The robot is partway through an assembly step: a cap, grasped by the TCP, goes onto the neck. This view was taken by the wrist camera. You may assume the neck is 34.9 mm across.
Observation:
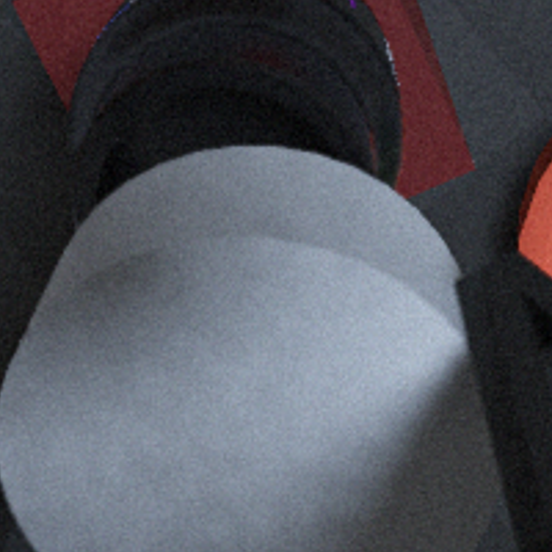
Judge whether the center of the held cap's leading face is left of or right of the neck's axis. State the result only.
Right

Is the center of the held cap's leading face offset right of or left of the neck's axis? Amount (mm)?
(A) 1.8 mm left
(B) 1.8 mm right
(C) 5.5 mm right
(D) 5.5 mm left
C

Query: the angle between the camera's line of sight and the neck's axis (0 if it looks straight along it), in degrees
23 deg

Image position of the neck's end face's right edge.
(369, 229)

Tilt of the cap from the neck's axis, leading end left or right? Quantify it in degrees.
0 deg

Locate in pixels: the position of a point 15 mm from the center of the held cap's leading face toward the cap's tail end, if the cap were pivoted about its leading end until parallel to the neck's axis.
(250, 438)

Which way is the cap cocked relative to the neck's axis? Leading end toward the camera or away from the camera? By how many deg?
Away, 1 deg

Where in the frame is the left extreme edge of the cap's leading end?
(47, 313)

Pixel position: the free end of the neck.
(222, 208)

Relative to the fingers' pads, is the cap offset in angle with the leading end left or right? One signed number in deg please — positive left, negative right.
0

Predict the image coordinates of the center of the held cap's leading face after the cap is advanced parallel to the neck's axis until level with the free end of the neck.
(270, 216)

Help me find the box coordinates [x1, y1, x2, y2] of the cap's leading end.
[48, 145, 473, 518]

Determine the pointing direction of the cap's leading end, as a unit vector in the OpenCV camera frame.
[-0.02, -0.19, 0.98]

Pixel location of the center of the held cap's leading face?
(258, 346)
